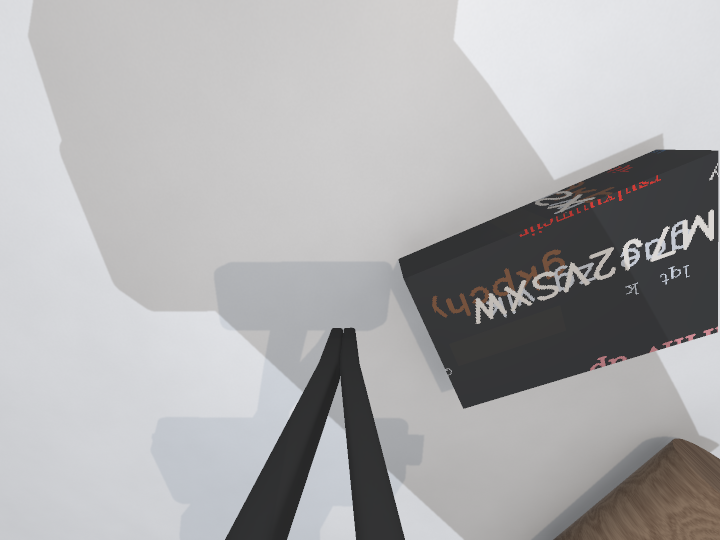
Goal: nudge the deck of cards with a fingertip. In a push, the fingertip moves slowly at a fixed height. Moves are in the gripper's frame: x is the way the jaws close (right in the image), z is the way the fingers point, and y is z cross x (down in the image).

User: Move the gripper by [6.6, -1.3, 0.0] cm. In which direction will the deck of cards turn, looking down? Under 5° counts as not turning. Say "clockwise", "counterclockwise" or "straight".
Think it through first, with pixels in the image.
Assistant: The push goes from [343, 338] to [533, 306].
In the image, it goes mostly right.
The center of mass is at [549, 293]. Projected to the push's height, it's at [557, 300].
The push's line passes through the center of mass.
Pushing right, through the center of mass, slides it with almost no turn.
Answer: straight
